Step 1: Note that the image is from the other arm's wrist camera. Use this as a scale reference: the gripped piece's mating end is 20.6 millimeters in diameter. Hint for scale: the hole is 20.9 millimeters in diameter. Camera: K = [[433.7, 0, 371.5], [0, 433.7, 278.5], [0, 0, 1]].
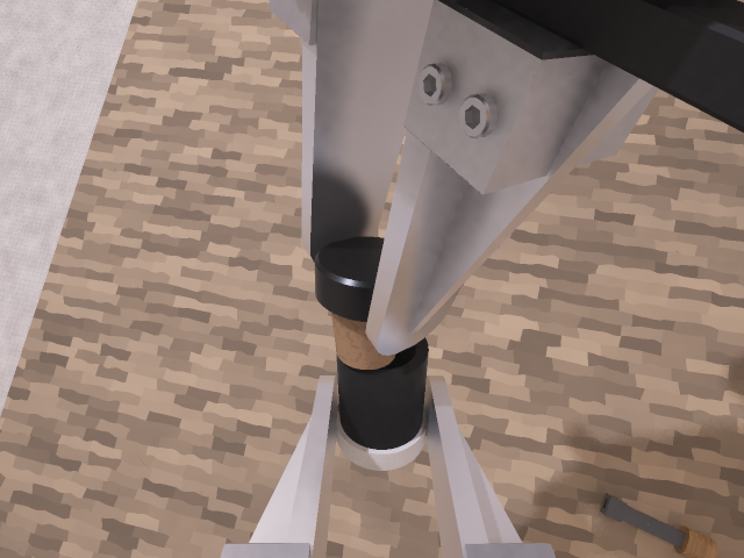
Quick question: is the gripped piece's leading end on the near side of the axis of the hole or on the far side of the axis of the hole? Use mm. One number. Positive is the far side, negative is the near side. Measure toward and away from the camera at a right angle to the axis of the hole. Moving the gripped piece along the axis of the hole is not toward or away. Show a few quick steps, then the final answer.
Leading end at (366, 350), hole at (382, 345)
Gap along the axis ≈ 2.0 mm
Pushed straight in, it lands at (366, 355)
Its miss has a component of 10.2 px to the near side
Scale that way ≈ 2.21 px/mm
Offset = 10.2 / 2.21 = 4.6 mm
Final answer: -4.6
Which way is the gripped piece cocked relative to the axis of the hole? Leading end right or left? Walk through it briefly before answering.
Leading end at (366, 350)
20 mm back along its center line: (369, 290)
If it were straight, that would be at (365, 291)
The difference has a component of 3.7 px right
At about 3.76 px/mm, that's 3.7 / 3.76 = 1.0 mm
Its tail end leans asin(1.0 / 20) = 3° that way, so its leading end points left
Final answer: Left
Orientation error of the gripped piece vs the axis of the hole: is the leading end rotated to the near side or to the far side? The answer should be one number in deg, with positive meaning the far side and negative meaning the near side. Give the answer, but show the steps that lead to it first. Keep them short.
If it were straight, the gripped piece would be seen about 50° from end-on
It's seen about 52° from end-on
Its tail end leans 52 - 50 = 2° to the far side, so its leading end points to the near side
Final answer: -2
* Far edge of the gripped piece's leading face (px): (366, 332)
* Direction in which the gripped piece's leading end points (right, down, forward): [-0.05, 0.88, 0.48]
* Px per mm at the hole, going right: 3.3
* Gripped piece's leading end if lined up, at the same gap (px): (382, 340)
